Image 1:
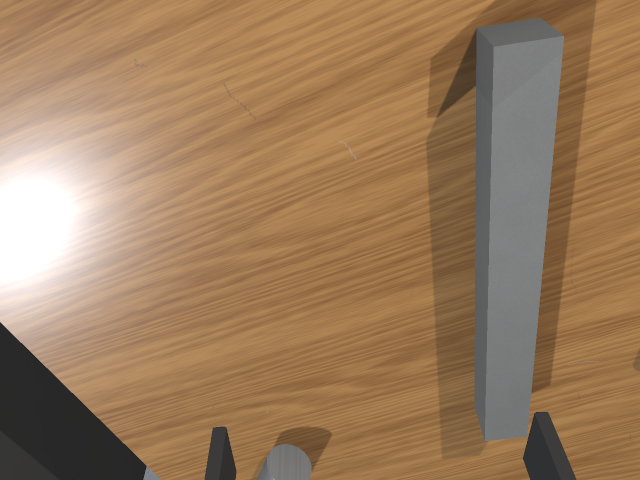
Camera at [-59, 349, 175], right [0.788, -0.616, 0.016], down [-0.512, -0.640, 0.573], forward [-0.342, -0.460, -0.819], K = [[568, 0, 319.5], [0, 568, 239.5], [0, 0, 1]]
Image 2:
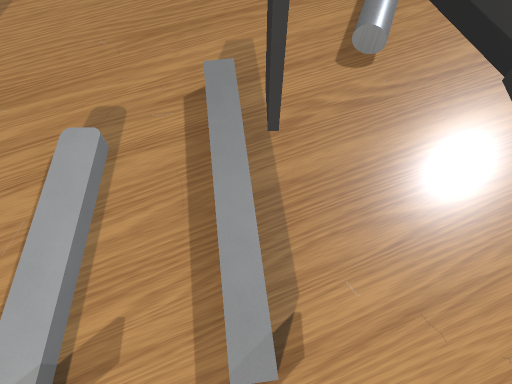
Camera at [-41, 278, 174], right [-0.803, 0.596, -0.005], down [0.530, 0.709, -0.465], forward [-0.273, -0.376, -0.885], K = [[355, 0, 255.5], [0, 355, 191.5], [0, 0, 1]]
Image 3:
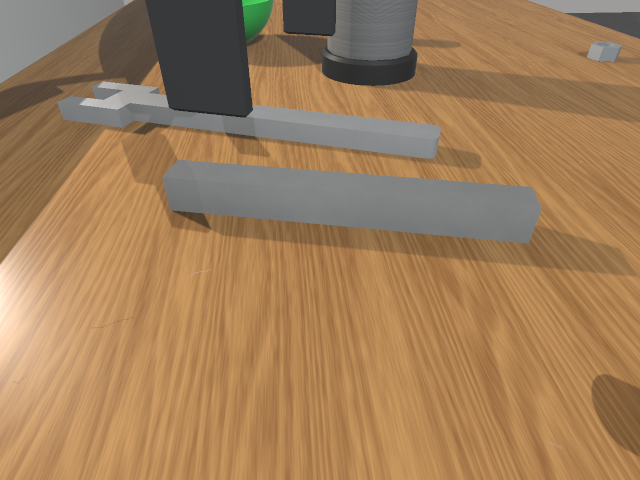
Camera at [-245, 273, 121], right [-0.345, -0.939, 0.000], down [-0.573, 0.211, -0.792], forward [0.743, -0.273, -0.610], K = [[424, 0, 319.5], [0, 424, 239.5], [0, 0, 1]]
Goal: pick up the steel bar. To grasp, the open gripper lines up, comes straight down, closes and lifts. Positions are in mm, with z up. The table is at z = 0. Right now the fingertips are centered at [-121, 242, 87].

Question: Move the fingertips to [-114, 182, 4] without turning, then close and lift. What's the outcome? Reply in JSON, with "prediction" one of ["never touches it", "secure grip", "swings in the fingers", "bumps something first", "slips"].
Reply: {"prediction": "secure grip"}

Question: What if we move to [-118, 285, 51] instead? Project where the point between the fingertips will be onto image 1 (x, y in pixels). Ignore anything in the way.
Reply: [286, 243]

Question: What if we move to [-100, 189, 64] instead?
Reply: [522, 431]

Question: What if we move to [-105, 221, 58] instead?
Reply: [456, 368]

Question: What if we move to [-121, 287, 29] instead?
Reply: [274, 201]

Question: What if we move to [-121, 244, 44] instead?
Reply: [361, 318]

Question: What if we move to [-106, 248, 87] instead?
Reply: [419, 403]
